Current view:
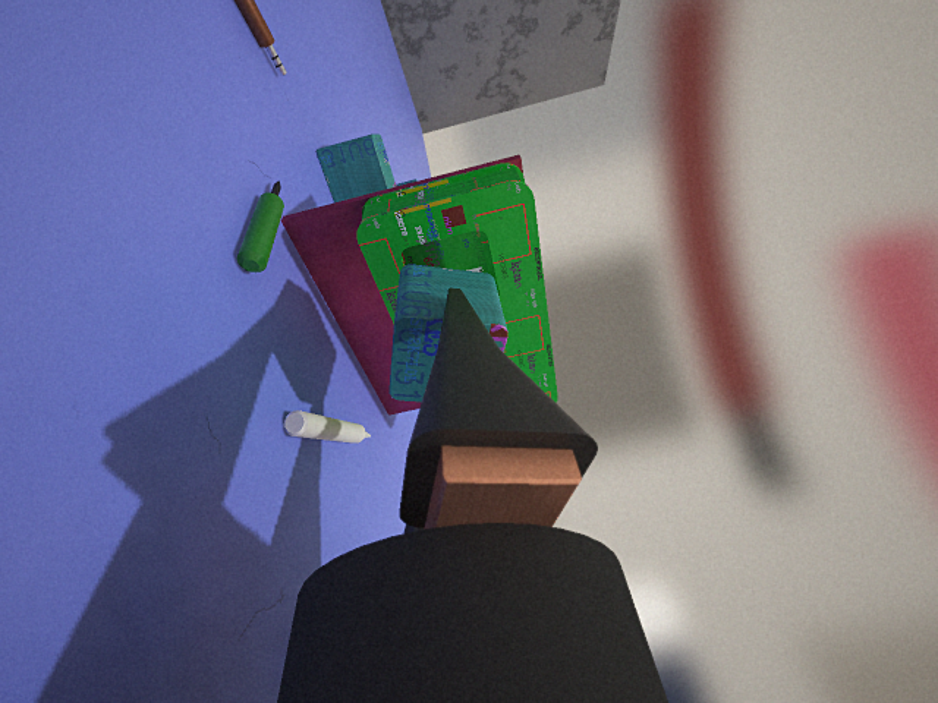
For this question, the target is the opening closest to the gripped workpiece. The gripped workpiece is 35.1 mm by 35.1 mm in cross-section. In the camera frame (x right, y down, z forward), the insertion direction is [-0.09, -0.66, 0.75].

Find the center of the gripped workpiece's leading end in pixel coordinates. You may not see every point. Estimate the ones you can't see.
(443, 309)

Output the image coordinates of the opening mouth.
(452, 276)

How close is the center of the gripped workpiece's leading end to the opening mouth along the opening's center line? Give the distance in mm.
21.7 mm

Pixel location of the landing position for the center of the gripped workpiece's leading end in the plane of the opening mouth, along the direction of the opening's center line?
(441, 279)

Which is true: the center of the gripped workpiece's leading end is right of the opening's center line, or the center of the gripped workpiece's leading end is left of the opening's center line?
left

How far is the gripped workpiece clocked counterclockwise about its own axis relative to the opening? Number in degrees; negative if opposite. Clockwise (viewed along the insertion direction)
-22

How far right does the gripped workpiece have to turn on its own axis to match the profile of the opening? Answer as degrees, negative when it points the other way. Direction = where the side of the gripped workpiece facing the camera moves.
-22

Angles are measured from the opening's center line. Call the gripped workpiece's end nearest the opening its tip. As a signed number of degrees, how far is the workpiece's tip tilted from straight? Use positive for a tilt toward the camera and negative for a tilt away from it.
-3°

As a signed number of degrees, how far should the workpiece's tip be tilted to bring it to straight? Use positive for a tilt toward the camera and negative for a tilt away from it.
+3°

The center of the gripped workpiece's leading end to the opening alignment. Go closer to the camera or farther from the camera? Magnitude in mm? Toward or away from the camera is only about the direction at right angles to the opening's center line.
closer, 0.7 mm
